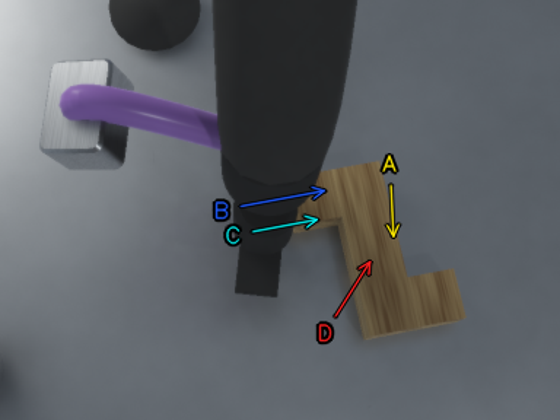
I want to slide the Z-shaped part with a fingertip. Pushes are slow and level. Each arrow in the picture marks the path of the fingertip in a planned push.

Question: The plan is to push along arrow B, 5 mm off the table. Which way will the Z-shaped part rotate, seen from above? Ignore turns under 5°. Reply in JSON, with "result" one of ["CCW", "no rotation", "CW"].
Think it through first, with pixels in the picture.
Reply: The push goes from (240, 206) to (324, 190).
In the picture, it goes mostly right.
The center of mass is at (371, 250).
The push's line passes above the center of mass.
Pushing right, above the center of mass, turns it clockwise.
Answer: {"result": "CW"}
